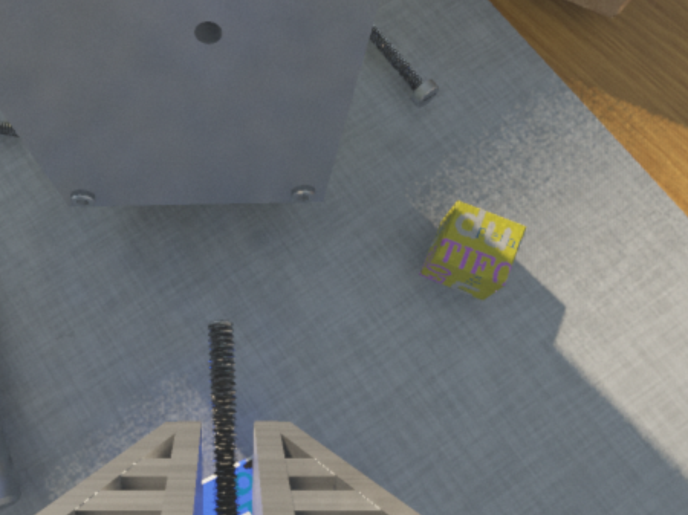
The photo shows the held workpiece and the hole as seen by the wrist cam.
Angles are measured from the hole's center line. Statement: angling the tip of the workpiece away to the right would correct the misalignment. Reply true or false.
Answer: true
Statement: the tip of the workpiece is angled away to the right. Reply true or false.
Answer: false
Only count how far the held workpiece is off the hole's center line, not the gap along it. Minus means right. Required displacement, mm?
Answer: 2.1 mm
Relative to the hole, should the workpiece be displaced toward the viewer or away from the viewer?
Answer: Toward the viewer
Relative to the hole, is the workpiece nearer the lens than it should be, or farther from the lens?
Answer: Farther
